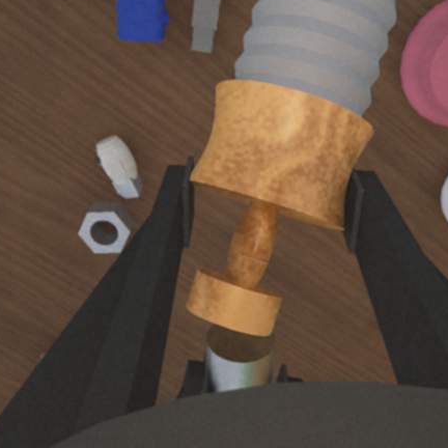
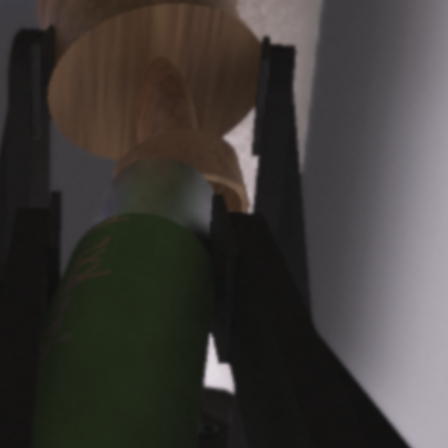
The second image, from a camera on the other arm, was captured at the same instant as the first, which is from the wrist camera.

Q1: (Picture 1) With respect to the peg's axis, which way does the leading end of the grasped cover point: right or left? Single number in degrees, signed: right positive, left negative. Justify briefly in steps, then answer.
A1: Leading end at (228, 319)
50 mm back along its center line: (284, 139)
If it were straight, that would be at (233, 141)
The difference has a component of 54.7 px right
At about 4.1 px/mm, that's 54.7 / 4.1 = 13.3 mm
Its rear end leans asin(13.3 / 50) = 15° that way, so its leading end points left
Answer: -15
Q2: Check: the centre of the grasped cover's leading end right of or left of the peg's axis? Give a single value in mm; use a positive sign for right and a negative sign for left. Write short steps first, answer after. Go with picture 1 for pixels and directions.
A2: Leading end at (228, 319), peg at (240, 338)
Gap along the axis ≈ 10.8 mm
Pushed straight on, it lands at (227, 351)
Its miss has a component of 13.0 px left
Scale that way ≈ 3.62 px/mm
Offset = 13.0 / 3.62 = 3.6 mm
Answer: -3.6
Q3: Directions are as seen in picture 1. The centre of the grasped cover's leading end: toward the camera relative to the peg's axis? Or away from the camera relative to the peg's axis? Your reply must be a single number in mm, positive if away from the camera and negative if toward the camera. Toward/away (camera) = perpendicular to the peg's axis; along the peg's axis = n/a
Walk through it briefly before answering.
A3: Picture 1: leading end at (228, 319), peg at (240, 338)
Picture 2: leading end at (185, 216), peg at (160, 210)
Let g be the gap along the axis, d the offset away from picture 1's camera, and s the offset to the right in picture 1
s ≈ -3.6 mm
In picture 1 it looks 4.5 mm out along the axis: 0.75 g + 0.66 d + 0.01 s = 4.5
In picture 2 it looks 0.1 mm out along the axis: 0.4 g + 0.9 d - 0.18 s = 0.1
Solving: g = 10.8 mm, d = -5.4 mm
Answer: -5.4
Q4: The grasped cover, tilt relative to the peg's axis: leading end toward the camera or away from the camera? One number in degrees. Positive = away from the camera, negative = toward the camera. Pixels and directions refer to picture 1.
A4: -30
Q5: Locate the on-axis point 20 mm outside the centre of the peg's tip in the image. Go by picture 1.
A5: (243, 279)
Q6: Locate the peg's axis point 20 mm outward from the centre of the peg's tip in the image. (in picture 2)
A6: (171, 168)
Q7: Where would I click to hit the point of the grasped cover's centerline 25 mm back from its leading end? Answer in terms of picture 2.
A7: (163, 114)
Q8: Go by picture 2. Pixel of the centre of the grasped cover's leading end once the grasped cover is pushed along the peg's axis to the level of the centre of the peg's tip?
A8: (179, 241)
